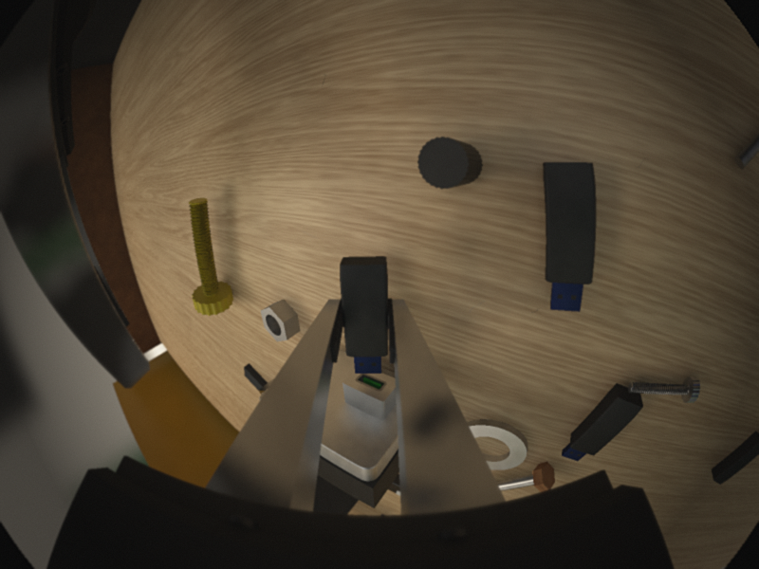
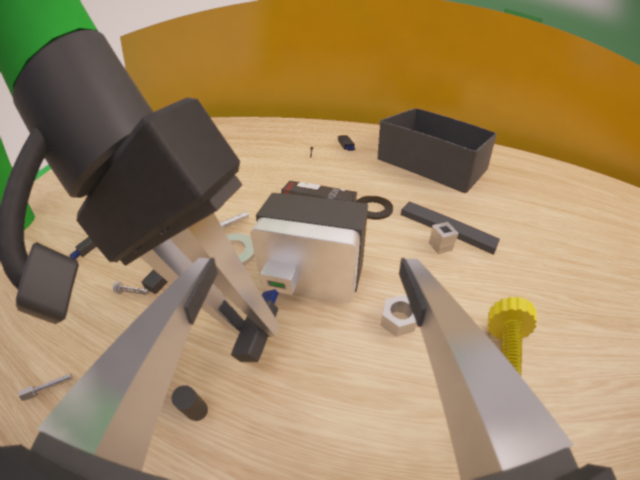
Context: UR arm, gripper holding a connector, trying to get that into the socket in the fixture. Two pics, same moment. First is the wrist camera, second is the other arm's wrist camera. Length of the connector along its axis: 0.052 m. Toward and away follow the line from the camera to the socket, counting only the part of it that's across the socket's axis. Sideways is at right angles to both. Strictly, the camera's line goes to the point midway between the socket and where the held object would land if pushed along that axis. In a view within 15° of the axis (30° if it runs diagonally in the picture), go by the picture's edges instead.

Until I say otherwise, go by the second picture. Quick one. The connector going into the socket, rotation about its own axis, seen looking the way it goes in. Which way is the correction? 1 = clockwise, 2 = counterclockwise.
1
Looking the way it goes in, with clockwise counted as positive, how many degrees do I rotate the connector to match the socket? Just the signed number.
+31
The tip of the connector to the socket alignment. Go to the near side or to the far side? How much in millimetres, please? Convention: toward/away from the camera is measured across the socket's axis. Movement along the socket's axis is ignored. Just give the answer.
Far side, 1.8 mm
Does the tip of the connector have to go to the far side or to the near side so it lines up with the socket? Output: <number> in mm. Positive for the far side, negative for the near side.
1.8
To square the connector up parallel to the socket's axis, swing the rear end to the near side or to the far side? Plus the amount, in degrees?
Near side, 1 deg
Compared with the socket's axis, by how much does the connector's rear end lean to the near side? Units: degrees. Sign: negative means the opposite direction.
-1
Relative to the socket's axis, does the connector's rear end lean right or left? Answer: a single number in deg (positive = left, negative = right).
-3
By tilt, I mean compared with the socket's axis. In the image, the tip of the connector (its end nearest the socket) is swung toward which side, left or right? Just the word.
left
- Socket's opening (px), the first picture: (371, 381)
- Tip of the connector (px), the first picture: (368, 370)
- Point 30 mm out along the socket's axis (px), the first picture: (369, 332)
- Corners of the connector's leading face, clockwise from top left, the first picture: (355, 367), (381, 367), (381, 373), (354, 374)
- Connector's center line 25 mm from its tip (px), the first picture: (366, 324)
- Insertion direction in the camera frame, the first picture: [0.01, 0.90, 0.44]
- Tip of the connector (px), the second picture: (271, 292)
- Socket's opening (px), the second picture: (276, 284)
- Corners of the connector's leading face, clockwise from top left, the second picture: (262, 291), (275, 288), (279, 292), (266, 295)
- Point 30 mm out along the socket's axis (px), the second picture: (260, 317)
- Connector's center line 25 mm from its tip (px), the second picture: (258, 321)
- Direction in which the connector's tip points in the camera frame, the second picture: [0.22, -0.67, 0.71]
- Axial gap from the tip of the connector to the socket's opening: 9.2 mm
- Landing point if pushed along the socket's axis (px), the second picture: (275, 282)
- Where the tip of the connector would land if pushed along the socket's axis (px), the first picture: (369, 384)
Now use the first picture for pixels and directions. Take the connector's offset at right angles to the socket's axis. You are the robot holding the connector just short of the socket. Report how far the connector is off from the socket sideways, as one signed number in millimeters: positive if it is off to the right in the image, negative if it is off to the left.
-1.0 mm
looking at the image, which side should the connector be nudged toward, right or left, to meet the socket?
right
